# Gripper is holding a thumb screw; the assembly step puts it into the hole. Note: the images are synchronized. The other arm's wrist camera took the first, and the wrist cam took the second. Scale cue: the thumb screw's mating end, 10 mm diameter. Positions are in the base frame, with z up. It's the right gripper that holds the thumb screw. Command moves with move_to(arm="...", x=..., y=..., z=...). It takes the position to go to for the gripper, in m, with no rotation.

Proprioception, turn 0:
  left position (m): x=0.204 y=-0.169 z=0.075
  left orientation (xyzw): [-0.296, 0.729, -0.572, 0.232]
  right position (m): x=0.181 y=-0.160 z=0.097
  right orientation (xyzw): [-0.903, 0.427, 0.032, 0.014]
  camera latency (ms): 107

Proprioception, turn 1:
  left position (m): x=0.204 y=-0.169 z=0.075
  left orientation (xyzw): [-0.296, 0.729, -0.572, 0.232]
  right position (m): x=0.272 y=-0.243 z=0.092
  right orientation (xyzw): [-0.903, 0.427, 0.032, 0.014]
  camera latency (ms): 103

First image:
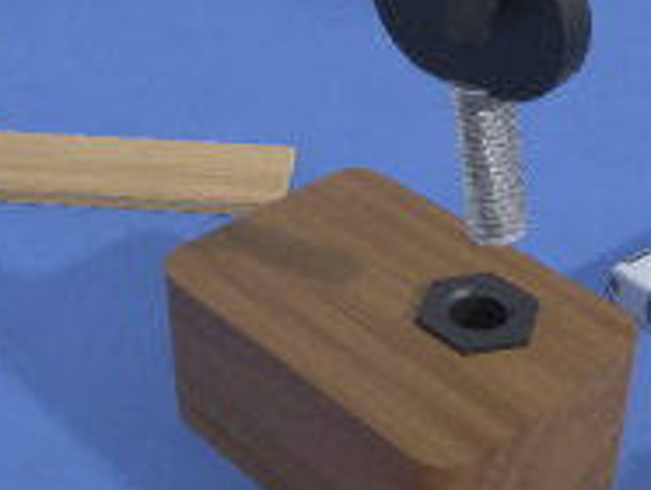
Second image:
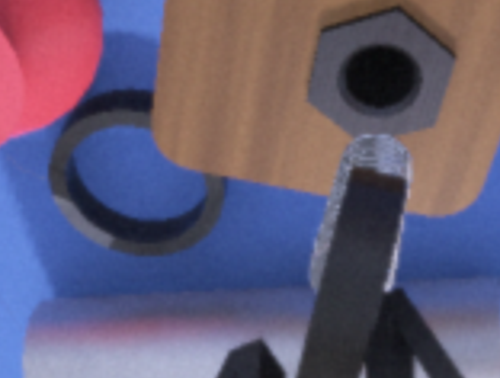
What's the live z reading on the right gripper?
0.092
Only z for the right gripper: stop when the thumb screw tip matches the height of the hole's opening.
move_to(arm="right", x=0.272, y=-0.243, z=0.075)
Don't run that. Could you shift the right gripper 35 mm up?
move_to(arm="right", x=0.272, y=-0.243, z=0.127)
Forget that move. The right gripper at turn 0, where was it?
x=0.181 y=-0.160 z=0.097
